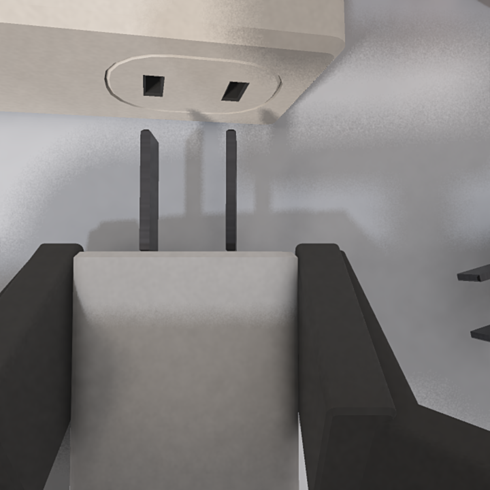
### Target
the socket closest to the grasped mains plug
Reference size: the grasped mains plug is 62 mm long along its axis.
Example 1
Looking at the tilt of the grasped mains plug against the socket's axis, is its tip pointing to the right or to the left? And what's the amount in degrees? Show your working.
Tip at (190, 135)
50 mm back along its center line: (189, 462)
If it were straight, that would be at (197, 460)
The difference has a component of 8.3 px to the left
At about 6.67 px/mm, that's 8.3 / 6.67 = 1.2 mm
Its tail end leans asin(1.2 / 50) = 1° that way, so its tip points to the right
Answer: Right, 1°
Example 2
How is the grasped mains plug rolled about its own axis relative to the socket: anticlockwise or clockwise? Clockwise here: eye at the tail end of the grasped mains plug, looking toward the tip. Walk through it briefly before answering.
Across its tip, its midline runs from (145, 135) to (236, 135)
Matched to the socket, that would run from (144, 131) to (235, 138)
So it's rolled about 13° anticlockwise
Answer: Anticlockwise
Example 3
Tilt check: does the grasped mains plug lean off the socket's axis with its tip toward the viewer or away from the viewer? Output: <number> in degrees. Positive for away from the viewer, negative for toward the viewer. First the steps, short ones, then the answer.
Tip at (190, 135)
50 mm back along its center line: (189, 462)
If it were straight, that would be at (197, 460)
The difference has a component of 1.4 px toward the viewer
At about 3.12 px/mm, that's 1.4 / 3.12 = 0.4 mm
Its tail end leans asin(0.4 / 50) = 0° that way
Answer: 0
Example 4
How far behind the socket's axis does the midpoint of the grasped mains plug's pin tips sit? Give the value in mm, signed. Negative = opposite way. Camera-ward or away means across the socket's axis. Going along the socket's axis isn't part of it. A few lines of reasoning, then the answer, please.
Tip at (190, 135), socket at (194, 89)
Gap along the axis ≈ 7.2 mm
Pushed straight in, it lands at (190, 89)
Its miss has a component of 0.2 px away from the viewer
Scale that way ≈ 2.54 px/mm
Offset = 0.2 / 2.54 = 0.1 mm
Answer: 0.1
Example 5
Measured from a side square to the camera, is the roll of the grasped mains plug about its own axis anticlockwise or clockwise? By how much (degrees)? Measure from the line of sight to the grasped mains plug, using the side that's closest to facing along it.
Anticlockwise, 7°
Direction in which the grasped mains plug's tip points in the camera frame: [0.00, -1.00, 0.04]
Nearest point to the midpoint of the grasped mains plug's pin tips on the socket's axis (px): (195, 134)
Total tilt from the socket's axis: 2°
